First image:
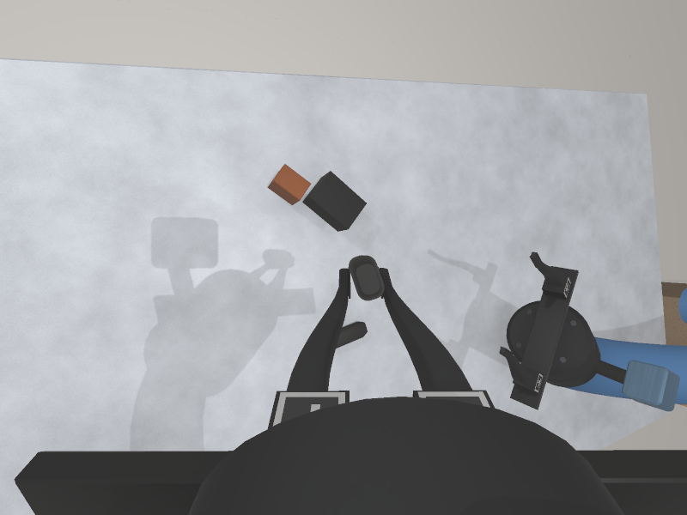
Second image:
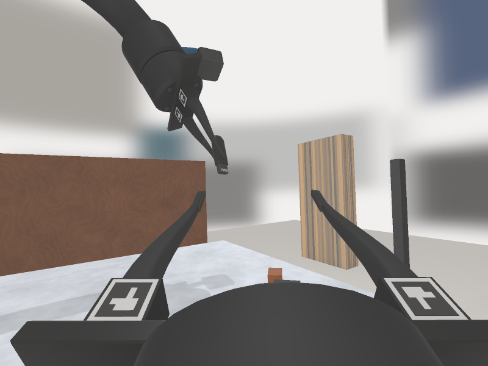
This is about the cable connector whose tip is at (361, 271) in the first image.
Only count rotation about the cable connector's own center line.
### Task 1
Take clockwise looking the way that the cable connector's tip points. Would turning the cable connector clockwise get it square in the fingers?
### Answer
yes
